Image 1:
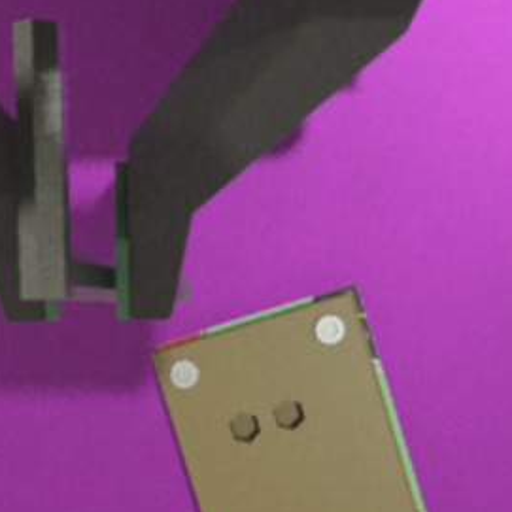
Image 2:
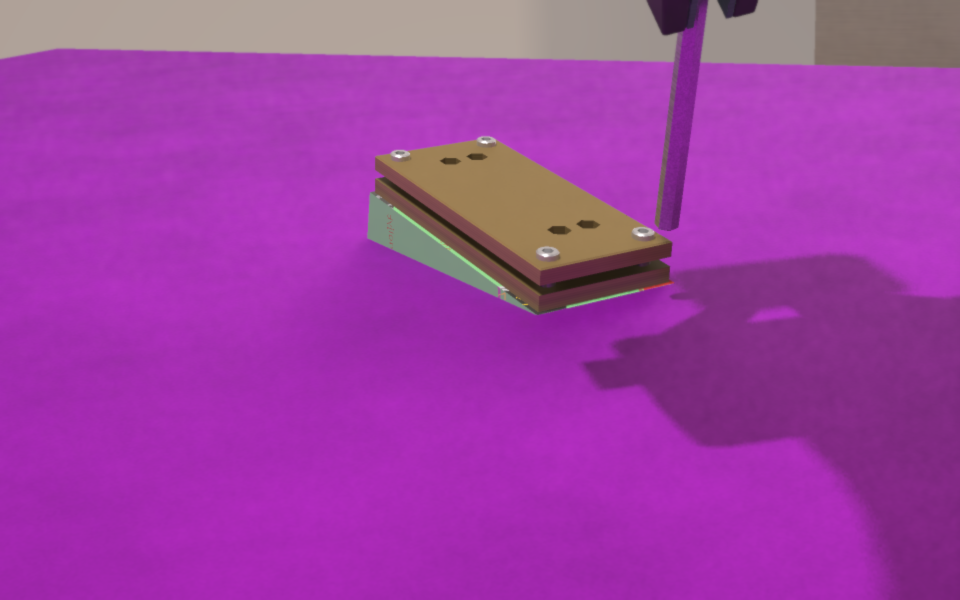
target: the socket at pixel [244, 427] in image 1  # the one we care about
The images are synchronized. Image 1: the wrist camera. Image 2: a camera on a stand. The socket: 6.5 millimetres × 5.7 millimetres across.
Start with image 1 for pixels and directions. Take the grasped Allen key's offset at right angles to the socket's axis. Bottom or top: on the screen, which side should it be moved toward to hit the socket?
bottom
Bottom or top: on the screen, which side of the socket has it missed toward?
top
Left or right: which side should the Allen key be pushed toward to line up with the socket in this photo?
right
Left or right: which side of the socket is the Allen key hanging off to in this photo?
left
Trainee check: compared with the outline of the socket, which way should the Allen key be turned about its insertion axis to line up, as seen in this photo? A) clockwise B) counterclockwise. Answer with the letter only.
B
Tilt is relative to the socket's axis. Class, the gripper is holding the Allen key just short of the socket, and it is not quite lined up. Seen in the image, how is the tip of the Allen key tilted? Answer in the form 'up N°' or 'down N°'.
down 3.3°
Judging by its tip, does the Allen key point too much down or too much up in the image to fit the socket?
down
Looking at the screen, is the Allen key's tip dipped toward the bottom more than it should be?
Yes
